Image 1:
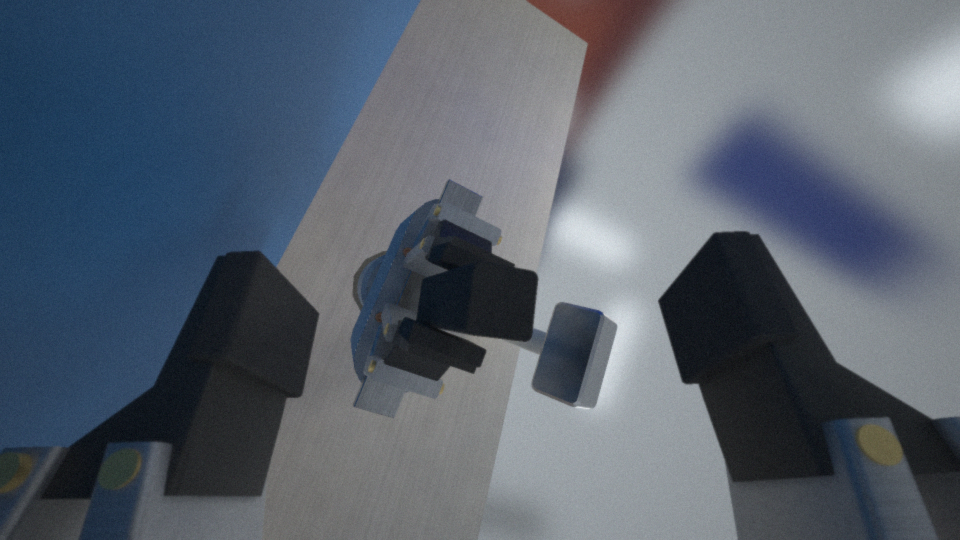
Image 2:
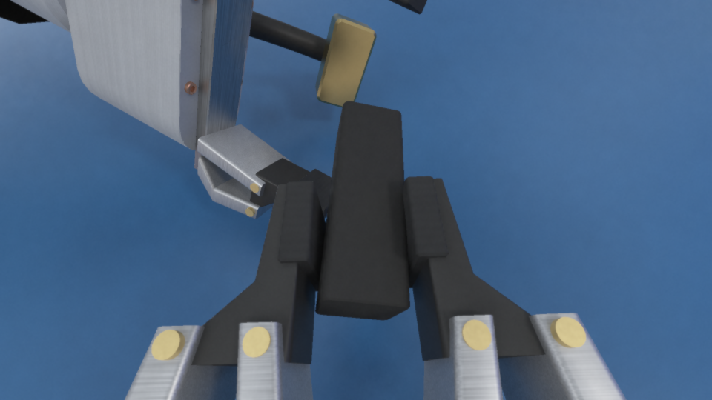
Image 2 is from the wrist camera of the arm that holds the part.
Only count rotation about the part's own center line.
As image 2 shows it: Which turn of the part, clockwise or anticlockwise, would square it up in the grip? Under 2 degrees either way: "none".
Anticlockwise
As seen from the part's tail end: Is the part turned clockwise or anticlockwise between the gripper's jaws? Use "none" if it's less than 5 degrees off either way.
Clockwise
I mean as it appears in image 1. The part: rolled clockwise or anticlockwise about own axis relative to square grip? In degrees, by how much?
13 degrees anticlockwise
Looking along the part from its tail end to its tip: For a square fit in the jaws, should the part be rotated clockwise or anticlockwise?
Anticlockwise
